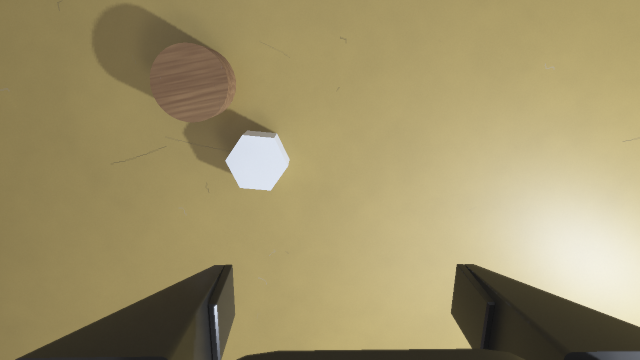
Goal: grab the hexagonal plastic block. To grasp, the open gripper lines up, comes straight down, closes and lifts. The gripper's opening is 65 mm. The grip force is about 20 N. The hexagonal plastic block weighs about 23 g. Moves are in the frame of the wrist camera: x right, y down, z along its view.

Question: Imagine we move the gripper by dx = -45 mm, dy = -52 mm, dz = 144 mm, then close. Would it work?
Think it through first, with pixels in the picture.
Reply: Open fingertips: [216, 150] and [312, 151]
Their height above the table: 17 mm
Way in: clear.
The fingers overlap it by 5 mm from their tips.
Width at the pads: 41 mm
Once gripped, the pads press on it about 10° from head-on.
Weight: about 23 g
Center of mass: [258, 159], 7 mm horizontally from the middle of where it's gripped
The pads can hold that.
Answer: Yes.

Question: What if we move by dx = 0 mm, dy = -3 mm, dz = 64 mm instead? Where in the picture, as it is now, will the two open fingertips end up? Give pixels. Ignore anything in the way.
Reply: [265, 243] and [404, 243]

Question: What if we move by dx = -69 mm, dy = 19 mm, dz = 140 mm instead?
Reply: [179, 257] and [276, 256]

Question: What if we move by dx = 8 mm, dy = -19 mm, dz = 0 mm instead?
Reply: [260, 225] and [478, 225]

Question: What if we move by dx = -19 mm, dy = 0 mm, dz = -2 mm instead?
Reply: [165, 291] and [389, 290]

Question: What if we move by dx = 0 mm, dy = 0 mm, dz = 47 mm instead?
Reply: [259, 256] and [413, 256]

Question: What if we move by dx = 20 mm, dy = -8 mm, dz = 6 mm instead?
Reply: [304, 259] and [511, 258]

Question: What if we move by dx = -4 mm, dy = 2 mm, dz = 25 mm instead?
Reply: [238, 276] and [417, 275]

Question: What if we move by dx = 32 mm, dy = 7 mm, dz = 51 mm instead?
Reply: [334, 270] and [483, 269]
